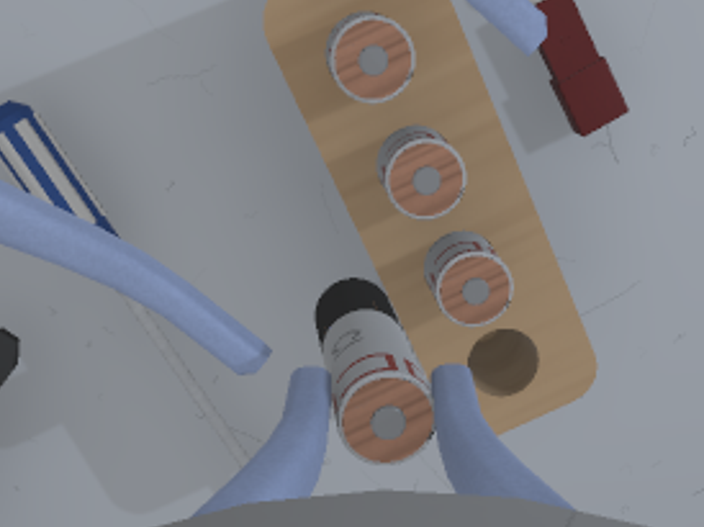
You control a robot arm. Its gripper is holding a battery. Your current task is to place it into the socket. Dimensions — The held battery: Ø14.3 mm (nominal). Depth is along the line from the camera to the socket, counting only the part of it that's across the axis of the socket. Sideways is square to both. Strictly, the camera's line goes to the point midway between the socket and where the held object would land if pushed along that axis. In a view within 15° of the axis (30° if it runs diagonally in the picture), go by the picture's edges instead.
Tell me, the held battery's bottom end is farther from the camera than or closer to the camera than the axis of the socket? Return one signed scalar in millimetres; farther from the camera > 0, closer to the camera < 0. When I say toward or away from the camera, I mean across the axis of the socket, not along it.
-25.3
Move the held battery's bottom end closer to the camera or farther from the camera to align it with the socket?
Farther
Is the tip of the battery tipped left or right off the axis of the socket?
Left
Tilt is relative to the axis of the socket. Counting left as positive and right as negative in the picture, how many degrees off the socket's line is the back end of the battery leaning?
-2°
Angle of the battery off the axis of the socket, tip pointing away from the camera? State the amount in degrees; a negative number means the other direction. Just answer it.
-1
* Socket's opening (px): (503, 362)
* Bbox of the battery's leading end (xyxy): [314, 277, 391, 350]
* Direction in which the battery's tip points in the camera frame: [-0.13, -0.33, 0.94]
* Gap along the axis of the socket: 11.4 mm
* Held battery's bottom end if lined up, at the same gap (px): (514, 383)
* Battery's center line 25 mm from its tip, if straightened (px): (362, 360)
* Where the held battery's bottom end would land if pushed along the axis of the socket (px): (349, 297)
